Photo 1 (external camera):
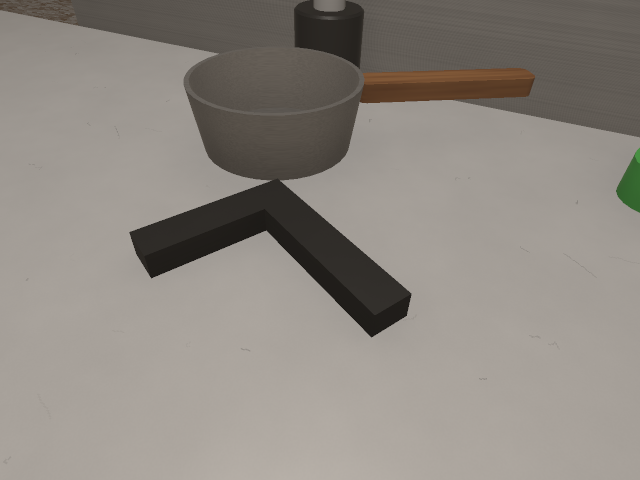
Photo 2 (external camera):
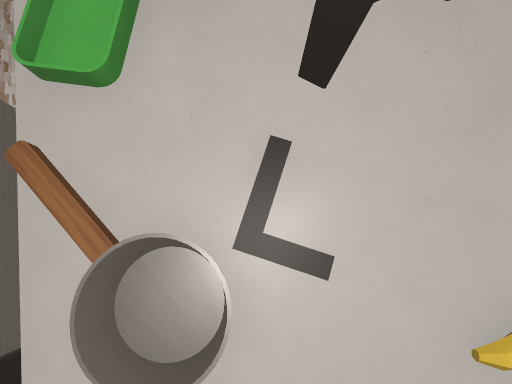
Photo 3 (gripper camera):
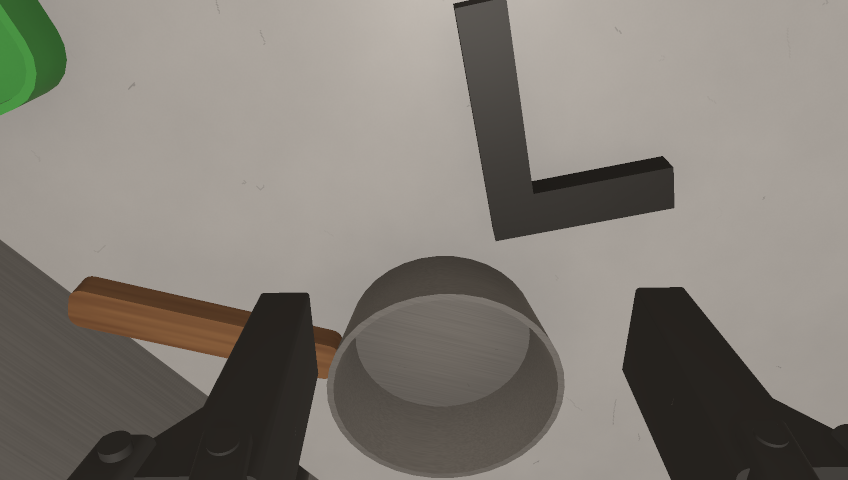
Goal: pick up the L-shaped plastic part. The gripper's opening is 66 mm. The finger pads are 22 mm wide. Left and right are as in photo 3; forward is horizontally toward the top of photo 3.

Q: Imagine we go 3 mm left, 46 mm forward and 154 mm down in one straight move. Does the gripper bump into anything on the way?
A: No.
